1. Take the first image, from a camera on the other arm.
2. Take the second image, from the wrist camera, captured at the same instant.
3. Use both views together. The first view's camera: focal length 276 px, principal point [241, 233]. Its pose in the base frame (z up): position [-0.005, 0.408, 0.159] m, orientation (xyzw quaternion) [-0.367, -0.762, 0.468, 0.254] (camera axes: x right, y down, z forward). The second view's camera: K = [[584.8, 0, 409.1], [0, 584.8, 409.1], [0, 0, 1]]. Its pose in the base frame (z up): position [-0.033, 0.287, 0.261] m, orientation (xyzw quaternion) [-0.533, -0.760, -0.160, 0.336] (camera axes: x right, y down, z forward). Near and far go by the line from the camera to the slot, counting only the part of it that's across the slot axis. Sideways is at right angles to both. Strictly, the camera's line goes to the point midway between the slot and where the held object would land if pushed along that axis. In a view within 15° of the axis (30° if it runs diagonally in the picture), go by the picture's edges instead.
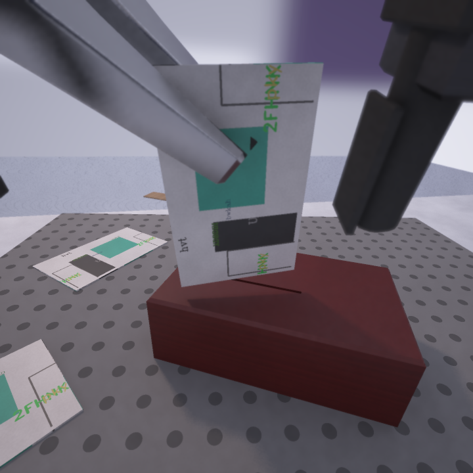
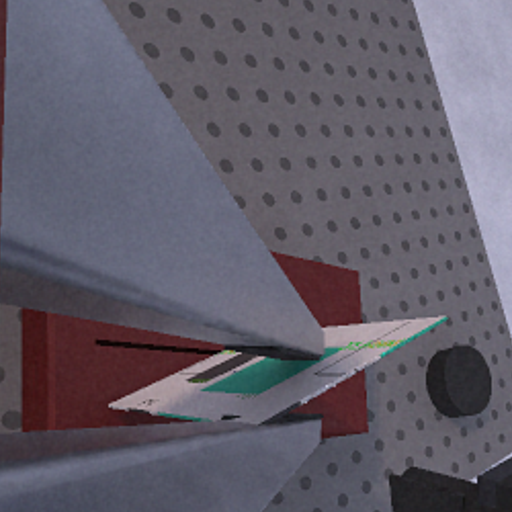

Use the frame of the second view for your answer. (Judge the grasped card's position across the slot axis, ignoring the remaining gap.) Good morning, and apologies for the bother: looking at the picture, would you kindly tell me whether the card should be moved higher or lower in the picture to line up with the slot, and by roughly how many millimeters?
Higher, by 5.2 mm
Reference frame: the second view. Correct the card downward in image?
No
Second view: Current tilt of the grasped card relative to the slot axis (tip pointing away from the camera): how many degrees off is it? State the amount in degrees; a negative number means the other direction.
4
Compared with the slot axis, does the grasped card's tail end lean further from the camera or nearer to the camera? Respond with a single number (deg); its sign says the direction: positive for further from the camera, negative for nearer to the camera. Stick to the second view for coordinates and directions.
-4
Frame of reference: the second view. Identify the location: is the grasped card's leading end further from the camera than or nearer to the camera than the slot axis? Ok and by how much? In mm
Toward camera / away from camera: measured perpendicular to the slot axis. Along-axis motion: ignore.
Nearer, 4.5 mm
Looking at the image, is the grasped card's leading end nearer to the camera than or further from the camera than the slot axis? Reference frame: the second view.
Nearer
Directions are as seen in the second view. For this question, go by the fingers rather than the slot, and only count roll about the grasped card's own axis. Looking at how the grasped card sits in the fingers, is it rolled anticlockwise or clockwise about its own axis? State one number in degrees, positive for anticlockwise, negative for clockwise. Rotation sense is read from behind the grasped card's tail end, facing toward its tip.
28
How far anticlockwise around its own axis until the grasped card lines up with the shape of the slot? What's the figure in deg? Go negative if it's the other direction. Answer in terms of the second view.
-28
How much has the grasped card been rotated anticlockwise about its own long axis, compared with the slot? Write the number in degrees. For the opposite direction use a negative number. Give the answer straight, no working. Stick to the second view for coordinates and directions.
28
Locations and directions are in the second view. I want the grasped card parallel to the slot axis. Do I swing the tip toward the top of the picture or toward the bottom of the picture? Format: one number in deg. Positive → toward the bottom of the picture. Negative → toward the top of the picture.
8
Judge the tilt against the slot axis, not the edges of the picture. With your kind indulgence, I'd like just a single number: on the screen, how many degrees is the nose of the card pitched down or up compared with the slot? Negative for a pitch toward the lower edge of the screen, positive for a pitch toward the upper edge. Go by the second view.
+8°
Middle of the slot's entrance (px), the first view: [246, 281]
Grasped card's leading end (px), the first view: [239, 277]
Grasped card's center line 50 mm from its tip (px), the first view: [238, 178]
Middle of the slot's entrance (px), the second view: [188, 350]
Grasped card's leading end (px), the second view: [192, 367]
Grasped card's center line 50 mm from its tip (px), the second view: [274, 366]
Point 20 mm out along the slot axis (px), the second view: [215, 337]
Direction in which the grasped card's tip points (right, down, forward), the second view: [-0.68, -0.05, 0.73]
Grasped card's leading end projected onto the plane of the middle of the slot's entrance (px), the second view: [183, 370]
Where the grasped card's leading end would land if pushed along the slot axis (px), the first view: [239, 288]
